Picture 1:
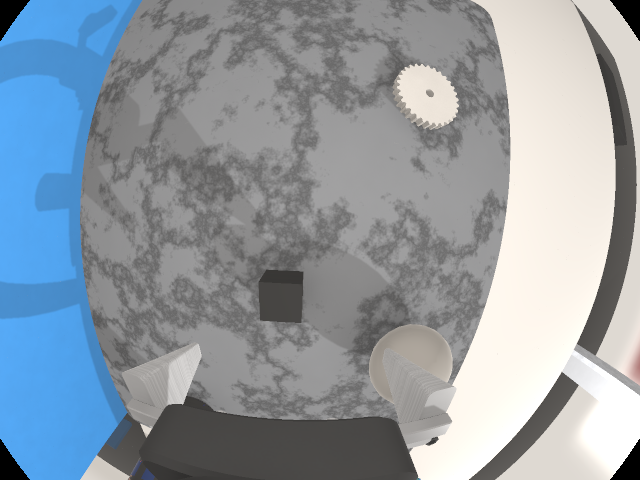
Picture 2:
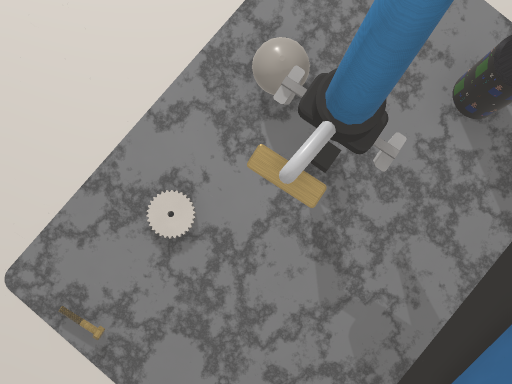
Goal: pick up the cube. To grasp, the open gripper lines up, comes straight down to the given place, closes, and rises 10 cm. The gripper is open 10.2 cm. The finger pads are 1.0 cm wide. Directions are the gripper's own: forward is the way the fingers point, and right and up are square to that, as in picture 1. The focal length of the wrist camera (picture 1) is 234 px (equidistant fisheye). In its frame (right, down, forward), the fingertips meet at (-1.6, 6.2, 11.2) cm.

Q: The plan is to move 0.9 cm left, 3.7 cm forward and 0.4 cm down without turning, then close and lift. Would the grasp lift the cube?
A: No.

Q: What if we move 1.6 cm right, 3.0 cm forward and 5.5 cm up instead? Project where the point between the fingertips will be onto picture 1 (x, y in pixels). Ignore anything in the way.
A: (319, 247)

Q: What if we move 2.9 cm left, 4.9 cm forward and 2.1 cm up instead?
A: (252, 288)

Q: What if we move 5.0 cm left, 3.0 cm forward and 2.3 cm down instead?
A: (223, 352)

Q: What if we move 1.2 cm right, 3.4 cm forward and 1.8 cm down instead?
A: (311, 349)

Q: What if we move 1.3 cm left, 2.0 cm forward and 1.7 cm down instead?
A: (272, 359)

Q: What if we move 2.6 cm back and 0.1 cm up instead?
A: (285, 390)

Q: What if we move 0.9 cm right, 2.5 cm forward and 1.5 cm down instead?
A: (306, 352)
